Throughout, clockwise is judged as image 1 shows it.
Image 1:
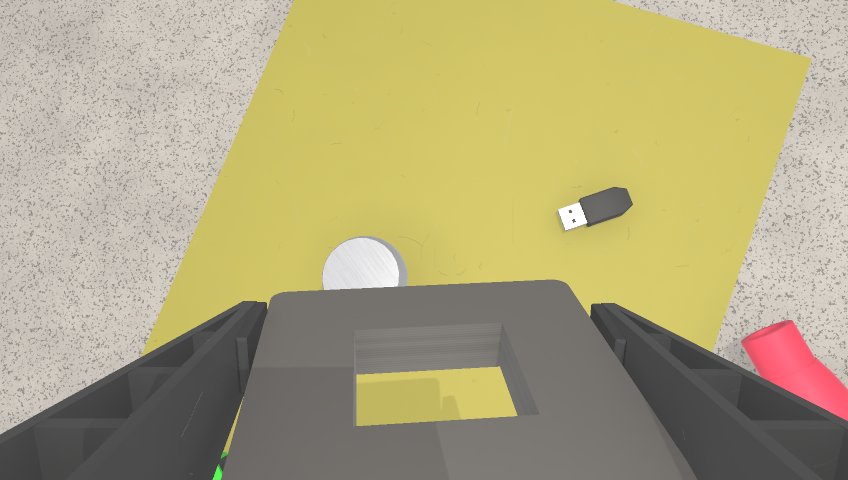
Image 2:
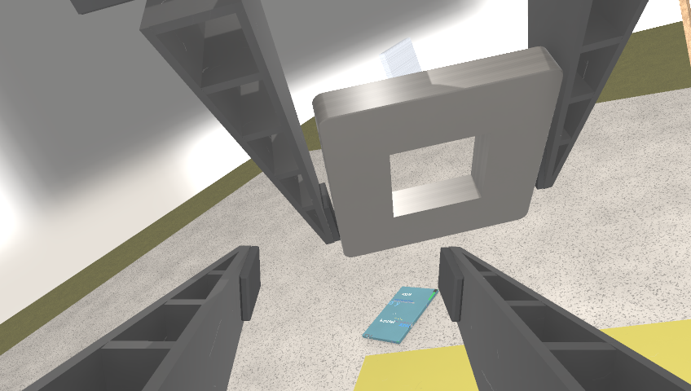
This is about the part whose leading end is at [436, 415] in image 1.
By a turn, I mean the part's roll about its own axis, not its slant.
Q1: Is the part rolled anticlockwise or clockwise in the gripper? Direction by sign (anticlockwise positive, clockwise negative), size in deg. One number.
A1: 4
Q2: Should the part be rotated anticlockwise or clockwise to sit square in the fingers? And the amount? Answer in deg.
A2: Clockwise, 4°
